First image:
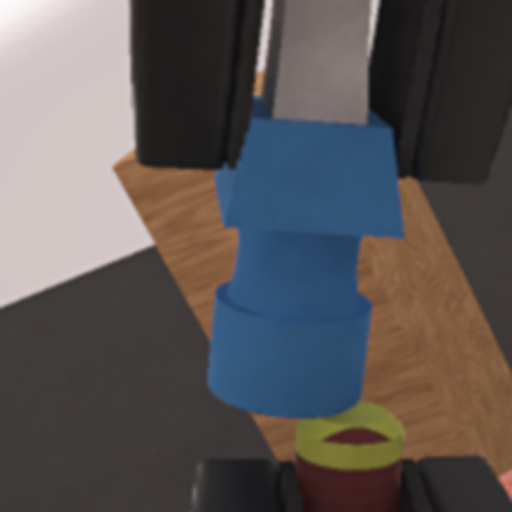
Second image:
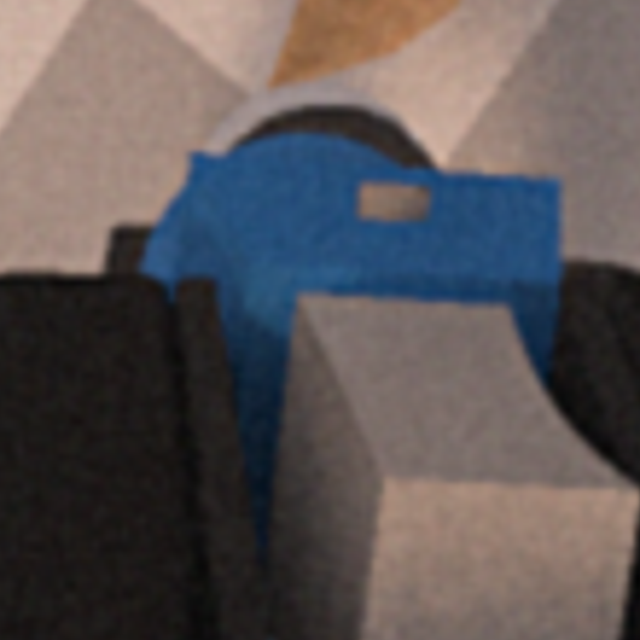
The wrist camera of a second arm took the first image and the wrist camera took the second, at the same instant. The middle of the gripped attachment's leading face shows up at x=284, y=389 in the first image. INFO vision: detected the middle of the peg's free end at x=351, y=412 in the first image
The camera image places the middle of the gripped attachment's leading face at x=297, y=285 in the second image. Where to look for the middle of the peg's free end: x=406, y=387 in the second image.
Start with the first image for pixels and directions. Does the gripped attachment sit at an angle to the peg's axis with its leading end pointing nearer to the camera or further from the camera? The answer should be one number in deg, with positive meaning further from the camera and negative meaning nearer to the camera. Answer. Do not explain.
3
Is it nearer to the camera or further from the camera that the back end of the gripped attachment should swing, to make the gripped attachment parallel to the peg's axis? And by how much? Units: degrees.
further, 3°
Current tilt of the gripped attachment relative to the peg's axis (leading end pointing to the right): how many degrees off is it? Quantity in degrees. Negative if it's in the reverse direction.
-4
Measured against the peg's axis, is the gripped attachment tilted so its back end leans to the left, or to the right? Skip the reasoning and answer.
right
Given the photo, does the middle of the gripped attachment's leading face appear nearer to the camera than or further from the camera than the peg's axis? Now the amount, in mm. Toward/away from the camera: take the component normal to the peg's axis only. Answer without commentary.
further, 4.2 mm
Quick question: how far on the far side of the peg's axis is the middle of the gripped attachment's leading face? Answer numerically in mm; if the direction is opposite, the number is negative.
4.2
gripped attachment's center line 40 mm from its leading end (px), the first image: x=318, y=9
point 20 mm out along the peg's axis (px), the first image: x=359, y=220
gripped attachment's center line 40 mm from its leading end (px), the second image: x=419, y=543
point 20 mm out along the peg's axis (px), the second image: x=453, y=480
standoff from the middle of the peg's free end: 0.8 mm
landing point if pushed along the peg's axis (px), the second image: x=296, y=282
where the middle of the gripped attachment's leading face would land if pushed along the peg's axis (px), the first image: x=284, y=397
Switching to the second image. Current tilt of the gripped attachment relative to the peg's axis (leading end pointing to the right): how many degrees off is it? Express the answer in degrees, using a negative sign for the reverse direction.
-3
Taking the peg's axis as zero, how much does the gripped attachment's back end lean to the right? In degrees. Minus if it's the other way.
3
